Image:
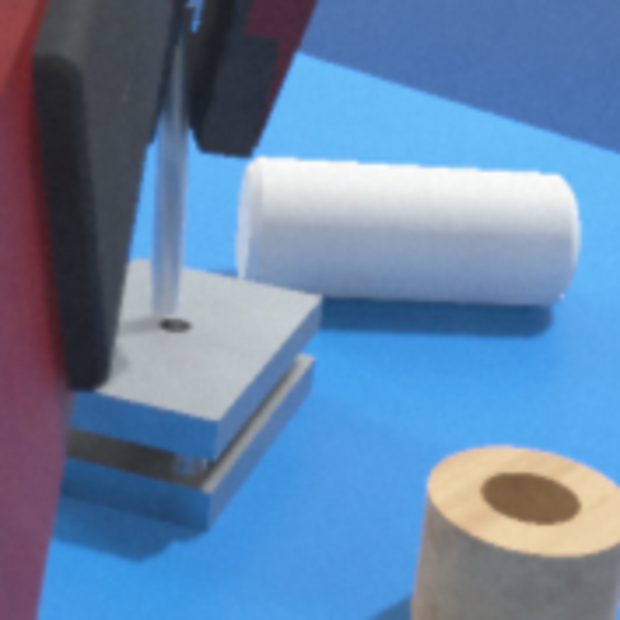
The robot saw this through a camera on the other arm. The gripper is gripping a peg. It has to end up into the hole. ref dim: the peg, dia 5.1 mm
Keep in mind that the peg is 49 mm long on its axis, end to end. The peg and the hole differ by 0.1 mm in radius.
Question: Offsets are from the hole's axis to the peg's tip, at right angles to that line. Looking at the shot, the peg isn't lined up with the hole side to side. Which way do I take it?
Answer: Right

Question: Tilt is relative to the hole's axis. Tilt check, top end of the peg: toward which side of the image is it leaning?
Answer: Left

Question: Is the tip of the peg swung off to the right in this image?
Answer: Yes.

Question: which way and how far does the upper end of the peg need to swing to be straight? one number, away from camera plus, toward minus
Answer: -6°

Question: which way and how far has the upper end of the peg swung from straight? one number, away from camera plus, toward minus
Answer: +6°

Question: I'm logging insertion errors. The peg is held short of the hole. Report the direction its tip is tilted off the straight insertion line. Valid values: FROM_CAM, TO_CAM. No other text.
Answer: TO_CAM
